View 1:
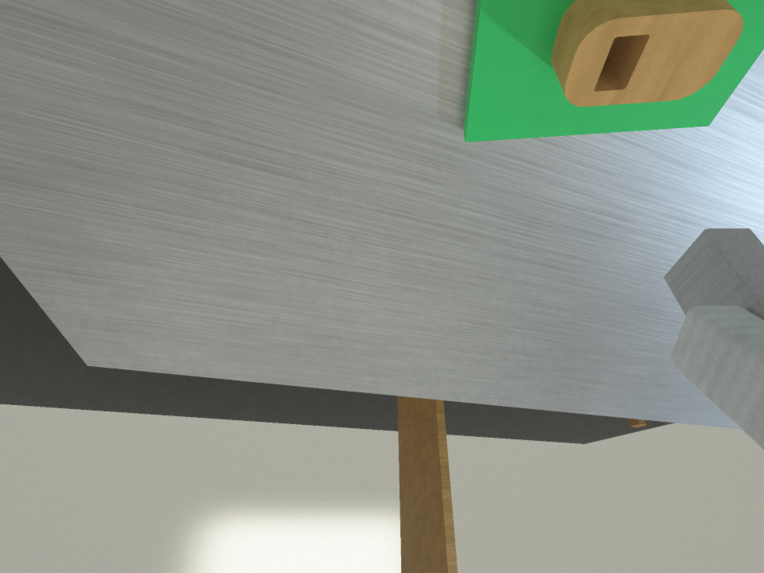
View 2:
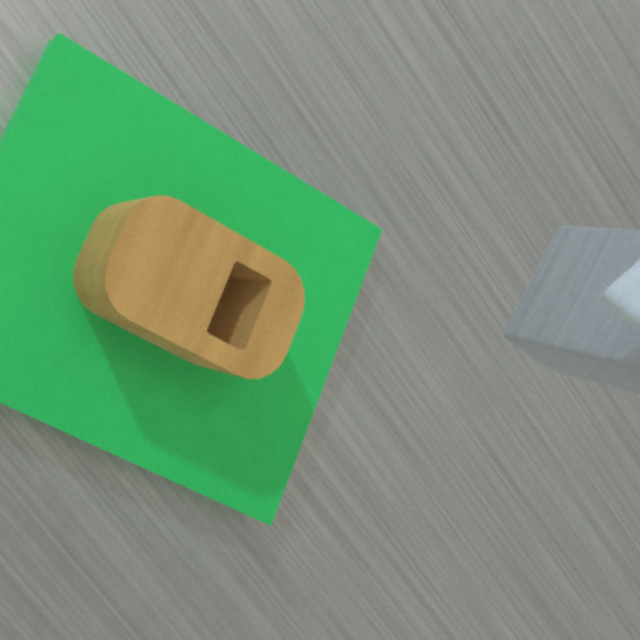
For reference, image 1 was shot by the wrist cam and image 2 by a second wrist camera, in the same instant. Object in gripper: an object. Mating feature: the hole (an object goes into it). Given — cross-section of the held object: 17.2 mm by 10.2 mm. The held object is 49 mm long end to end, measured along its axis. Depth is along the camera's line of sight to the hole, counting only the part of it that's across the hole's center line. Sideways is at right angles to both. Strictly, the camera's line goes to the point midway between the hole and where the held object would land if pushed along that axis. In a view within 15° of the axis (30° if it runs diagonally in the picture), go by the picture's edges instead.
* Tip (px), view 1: (703, 254)
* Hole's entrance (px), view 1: (620, 64)
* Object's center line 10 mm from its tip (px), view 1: (726, 287)
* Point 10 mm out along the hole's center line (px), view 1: (631, 82)
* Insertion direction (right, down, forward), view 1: [-0.01, -0.85, 0.53]
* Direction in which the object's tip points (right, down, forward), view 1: [0.00, -0.78, 0.63]
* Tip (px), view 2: (554, 297)
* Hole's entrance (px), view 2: (239, 305)
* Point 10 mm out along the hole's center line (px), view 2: (266, 308)
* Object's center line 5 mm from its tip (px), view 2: (590, 303)
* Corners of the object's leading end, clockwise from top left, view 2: (558, 222), (607, 261), (550, 372), (499, 335)
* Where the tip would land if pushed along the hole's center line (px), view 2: (252, 283)
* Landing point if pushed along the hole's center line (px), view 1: (610, 82)
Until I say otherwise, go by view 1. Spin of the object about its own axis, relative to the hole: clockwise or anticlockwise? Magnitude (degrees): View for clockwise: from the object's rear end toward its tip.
Clockwise, 4 degrees
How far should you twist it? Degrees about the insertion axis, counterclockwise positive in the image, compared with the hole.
+4
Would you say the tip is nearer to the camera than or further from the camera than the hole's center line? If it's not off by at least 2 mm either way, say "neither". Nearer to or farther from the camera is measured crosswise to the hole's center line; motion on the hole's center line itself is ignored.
Further
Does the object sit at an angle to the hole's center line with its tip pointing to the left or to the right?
Left
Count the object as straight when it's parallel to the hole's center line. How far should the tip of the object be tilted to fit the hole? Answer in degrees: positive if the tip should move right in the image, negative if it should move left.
+5°
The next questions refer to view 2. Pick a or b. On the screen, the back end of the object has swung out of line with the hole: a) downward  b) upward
a
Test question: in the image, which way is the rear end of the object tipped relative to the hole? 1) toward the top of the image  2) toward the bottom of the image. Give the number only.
2
